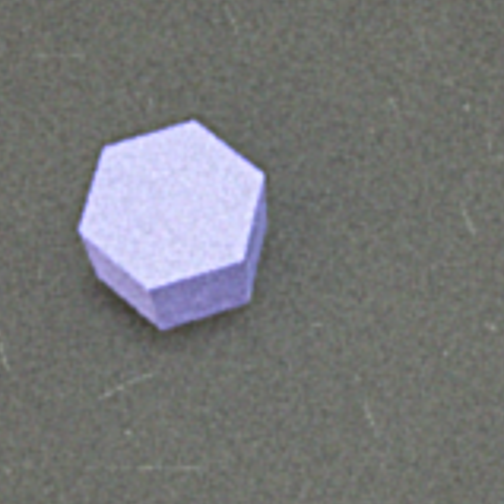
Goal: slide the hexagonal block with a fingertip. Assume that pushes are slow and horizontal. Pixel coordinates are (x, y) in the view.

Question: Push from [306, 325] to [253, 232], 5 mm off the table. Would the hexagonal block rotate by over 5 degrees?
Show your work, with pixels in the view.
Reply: In the view, it goes mostly up.
The center of mass is at [177, 226]. Projected to the push's height, it's at [181, 241].
The push's line passes right of the center of mass.
Pushing up, right of the center of mass, turns it counterclockwise.
Answer: Yes.
